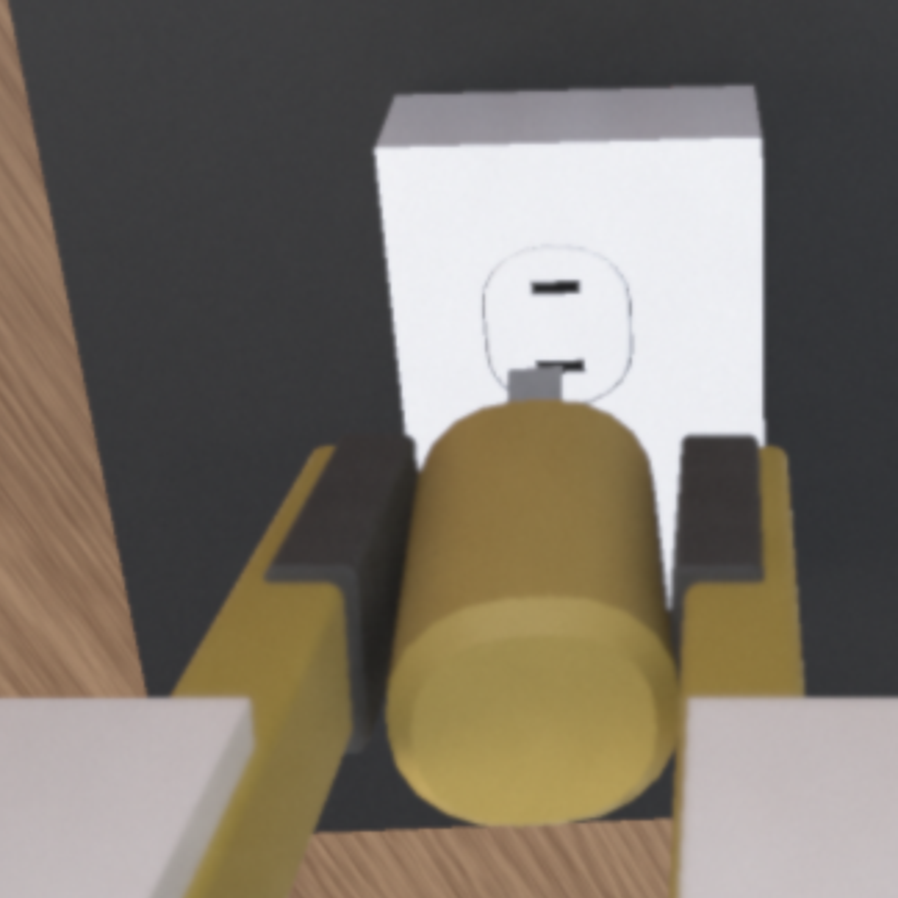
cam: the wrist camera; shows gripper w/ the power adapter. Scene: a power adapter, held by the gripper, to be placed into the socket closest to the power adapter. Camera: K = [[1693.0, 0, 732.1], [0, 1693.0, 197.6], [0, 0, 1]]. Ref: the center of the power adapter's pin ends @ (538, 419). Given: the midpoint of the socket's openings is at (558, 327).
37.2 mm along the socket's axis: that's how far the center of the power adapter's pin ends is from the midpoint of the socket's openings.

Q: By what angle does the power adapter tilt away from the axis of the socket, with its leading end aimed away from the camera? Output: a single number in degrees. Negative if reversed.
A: 5

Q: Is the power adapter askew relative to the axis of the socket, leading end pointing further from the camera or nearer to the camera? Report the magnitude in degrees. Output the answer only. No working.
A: 5° further

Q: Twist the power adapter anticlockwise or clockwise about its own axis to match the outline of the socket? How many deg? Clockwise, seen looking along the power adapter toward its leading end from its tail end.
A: 1° anticlockwise

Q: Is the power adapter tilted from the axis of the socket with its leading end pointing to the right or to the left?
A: Left

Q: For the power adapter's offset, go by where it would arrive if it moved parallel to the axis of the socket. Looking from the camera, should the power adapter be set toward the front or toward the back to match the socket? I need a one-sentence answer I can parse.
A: It should be set toward the back.
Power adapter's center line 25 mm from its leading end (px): (536, 532)
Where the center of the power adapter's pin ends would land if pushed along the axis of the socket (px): (554, 275)
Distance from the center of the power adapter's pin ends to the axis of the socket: 0.0082 m
